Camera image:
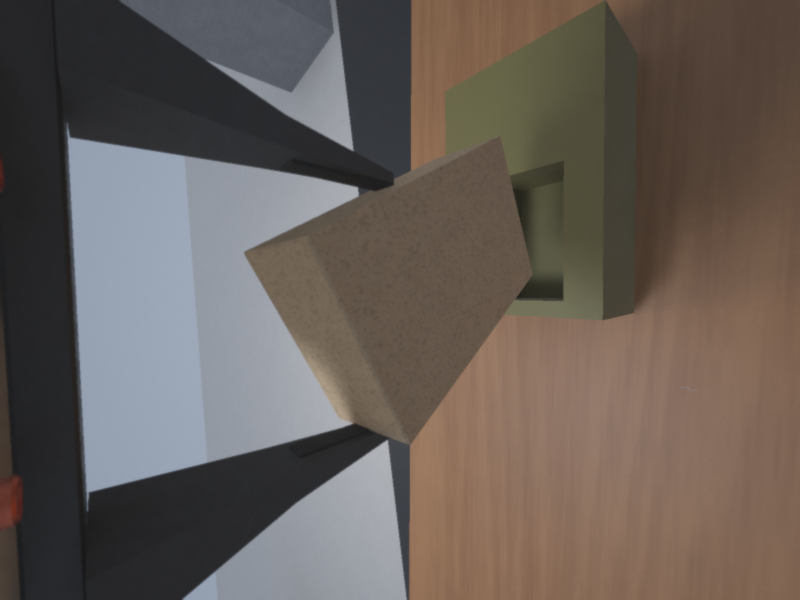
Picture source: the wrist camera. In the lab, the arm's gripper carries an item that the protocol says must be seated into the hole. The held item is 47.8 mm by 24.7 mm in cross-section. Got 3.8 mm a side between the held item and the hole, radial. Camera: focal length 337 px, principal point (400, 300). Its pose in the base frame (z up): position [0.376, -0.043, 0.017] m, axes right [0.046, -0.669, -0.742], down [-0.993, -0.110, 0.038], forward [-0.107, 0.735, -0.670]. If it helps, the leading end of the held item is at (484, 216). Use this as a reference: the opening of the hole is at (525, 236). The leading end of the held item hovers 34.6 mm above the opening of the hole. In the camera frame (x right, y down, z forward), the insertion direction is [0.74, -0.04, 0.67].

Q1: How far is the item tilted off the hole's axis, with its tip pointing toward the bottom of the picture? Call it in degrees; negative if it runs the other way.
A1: -25
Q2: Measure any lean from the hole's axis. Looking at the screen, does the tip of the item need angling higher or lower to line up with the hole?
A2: Lower
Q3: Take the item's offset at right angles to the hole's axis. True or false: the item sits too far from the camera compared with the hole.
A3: False
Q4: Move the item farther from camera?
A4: Yes
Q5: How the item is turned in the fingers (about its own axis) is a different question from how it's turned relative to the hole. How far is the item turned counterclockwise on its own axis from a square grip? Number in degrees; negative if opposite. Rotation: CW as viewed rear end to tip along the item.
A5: 1
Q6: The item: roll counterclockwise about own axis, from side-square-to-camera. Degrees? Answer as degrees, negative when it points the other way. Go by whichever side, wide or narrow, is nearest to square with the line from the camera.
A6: -27
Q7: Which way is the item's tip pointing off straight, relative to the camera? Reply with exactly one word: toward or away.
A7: away
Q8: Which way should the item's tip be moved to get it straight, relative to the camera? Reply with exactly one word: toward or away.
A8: toward
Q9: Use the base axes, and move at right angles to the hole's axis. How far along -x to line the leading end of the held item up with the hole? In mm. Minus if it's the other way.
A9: 3.8
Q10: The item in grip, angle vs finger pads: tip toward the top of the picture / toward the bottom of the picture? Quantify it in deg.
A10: 29 degrees up
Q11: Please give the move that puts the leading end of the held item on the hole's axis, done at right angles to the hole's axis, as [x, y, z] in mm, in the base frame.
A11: [-3.8, 2.5, 0.0]
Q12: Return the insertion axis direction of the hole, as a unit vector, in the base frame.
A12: [0.00, 0.00, -1.00]
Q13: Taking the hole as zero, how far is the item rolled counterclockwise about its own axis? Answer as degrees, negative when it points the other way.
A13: 0
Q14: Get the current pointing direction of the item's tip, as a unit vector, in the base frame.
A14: [0.47, 0.13, -0.87]
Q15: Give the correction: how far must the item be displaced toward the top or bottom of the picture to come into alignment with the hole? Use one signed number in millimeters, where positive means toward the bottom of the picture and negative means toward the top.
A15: +4.3 mm
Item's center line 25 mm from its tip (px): (450, 245)
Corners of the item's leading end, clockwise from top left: (437, 159), (499, 137), (531, 272), (473, 276)
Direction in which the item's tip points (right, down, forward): [0.58, -0.51, 0.63]
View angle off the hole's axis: 28 degrees
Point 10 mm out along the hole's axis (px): (513, 234)
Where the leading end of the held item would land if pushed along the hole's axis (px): (531, 227)
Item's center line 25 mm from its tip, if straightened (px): (438, 206)
